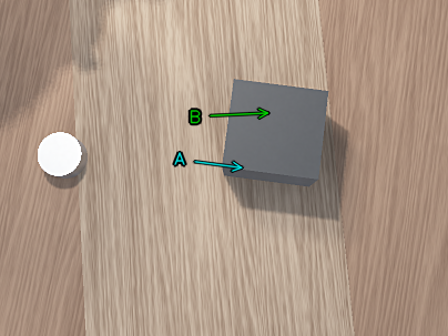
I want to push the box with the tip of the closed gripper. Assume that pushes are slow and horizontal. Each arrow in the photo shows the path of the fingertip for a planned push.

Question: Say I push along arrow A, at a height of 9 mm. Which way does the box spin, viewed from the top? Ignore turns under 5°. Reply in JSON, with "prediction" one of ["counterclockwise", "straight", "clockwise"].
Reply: {"prediction": "counterclockwise"}
